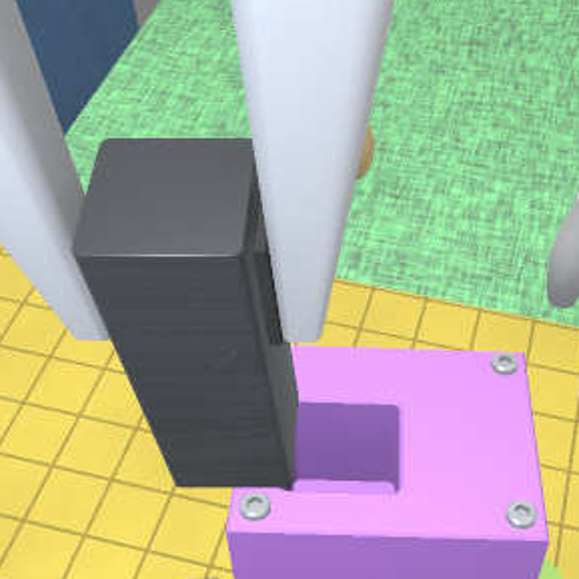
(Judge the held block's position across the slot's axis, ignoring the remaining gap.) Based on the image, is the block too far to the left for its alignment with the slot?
Yes
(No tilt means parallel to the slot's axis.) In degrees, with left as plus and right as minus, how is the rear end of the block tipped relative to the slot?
+4°
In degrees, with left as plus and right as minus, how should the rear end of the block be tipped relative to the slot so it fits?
-4°
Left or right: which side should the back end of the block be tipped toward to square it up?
Right
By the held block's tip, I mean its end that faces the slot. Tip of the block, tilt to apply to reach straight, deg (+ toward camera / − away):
9°
